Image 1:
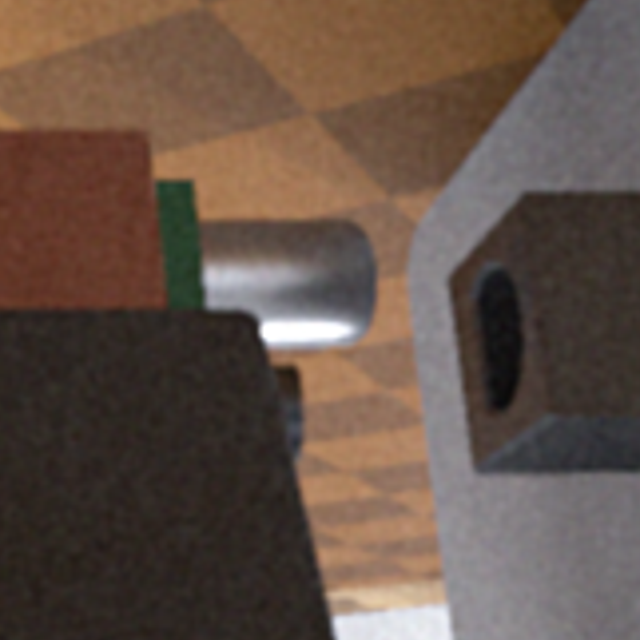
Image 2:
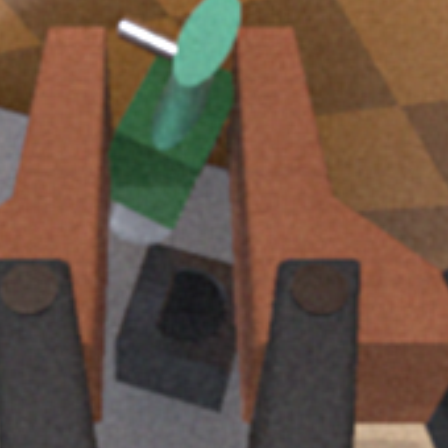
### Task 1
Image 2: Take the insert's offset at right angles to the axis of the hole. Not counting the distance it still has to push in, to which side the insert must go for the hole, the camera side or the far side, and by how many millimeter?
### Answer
To the camera side, 9.2 mm.

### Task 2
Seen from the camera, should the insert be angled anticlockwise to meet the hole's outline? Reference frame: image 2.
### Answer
Yes

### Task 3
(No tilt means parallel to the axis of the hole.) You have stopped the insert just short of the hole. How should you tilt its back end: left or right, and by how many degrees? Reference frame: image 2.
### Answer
Left, 8.2°

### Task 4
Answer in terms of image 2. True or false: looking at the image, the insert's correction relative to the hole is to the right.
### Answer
True

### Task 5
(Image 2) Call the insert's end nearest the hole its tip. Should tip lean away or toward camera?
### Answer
toward

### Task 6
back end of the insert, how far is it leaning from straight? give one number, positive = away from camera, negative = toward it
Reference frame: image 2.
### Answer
-6.1°
